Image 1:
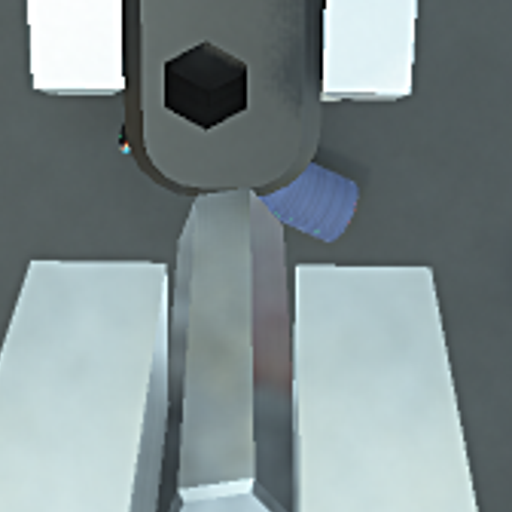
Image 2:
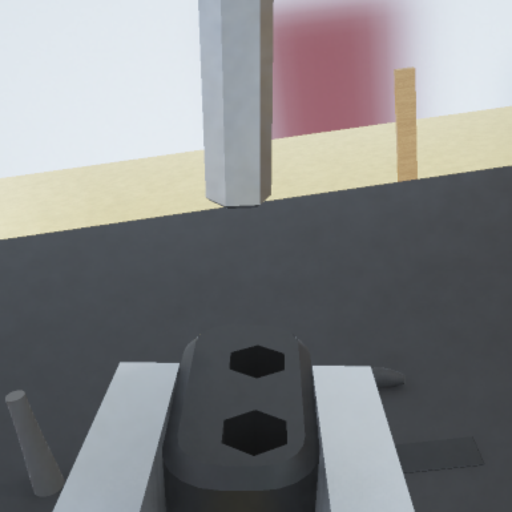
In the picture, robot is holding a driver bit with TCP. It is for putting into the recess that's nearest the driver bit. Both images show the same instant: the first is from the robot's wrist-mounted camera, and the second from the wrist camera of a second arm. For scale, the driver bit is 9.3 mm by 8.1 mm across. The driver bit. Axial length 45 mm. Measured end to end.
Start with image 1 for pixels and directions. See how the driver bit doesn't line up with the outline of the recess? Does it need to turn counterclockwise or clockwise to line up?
counterclockwise
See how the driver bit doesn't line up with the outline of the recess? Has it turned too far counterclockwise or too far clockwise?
clockwise
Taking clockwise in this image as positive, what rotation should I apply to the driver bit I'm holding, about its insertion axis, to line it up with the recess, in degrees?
-20°
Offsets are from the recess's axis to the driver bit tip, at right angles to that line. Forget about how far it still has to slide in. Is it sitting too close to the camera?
No
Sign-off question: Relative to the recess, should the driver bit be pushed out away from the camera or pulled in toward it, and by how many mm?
In toward the camera, 4.6 mm
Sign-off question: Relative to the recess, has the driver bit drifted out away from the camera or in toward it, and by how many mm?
Out away from the camera, 4.6 mm
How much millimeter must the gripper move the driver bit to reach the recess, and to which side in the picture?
3.3 mm to the left
